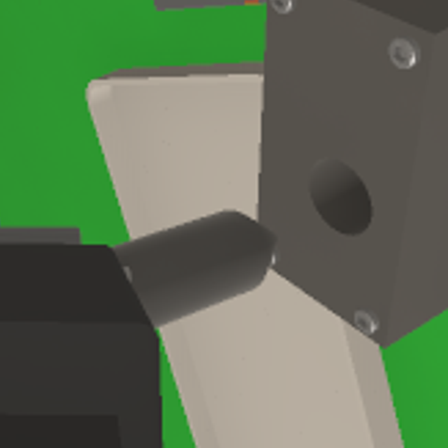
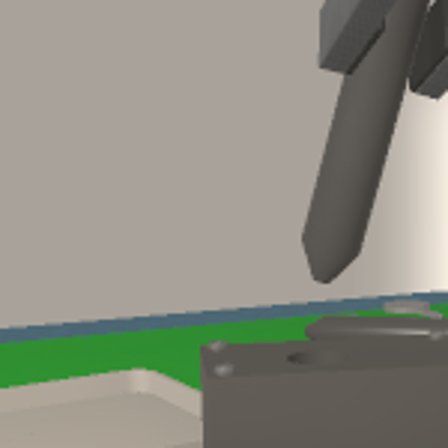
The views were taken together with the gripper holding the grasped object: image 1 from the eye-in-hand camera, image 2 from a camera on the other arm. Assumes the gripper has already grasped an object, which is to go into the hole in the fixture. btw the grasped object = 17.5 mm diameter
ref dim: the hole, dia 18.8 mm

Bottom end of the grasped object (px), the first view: (267, 239)
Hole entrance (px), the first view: (339, 197)
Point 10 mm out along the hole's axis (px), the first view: (306, 215)
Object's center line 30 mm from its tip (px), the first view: (169, 274)
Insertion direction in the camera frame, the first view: [0.83, -0.41, 0.37]
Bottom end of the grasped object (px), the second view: (321, 281)
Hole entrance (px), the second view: (318, 357)
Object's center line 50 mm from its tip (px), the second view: (367, 110)
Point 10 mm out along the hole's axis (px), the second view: (317, 324)
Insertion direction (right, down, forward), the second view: [0.02, 0.98, 0.21]
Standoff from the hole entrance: 22.9 mm
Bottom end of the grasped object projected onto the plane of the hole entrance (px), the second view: (322, 358)
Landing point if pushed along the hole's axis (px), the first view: (345, 197)
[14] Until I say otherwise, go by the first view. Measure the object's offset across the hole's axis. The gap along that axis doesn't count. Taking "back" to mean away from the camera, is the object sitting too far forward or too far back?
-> too far forward
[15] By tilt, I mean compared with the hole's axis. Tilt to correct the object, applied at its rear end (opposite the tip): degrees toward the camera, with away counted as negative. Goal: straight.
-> -14.7°
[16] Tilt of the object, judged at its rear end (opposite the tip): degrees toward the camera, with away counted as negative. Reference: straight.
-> 14.7°
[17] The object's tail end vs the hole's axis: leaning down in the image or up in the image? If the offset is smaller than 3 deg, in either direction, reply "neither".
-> Up
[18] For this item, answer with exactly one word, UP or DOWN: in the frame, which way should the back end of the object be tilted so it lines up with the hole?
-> DOWN
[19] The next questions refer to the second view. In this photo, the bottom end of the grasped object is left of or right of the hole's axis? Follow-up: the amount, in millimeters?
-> Right, 1.2 mm
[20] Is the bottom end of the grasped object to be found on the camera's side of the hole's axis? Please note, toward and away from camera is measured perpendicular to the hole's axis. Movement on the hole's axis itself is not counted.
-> Yes
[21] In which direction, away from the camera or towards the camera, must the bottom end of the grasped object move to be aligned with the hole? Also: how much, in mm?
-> Away, 1.5 mm
